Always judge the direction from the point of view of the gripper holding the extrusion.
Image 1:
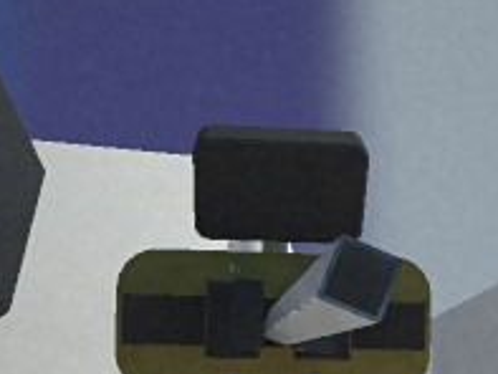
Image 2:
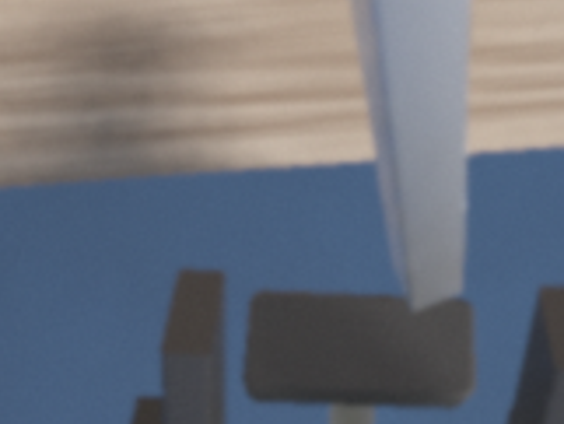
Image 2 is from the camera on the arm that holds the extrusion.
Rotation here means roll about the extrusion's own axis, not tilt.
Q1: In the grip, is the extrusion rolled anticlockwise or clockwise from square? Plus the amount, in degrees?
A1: anticlockwise, 21°
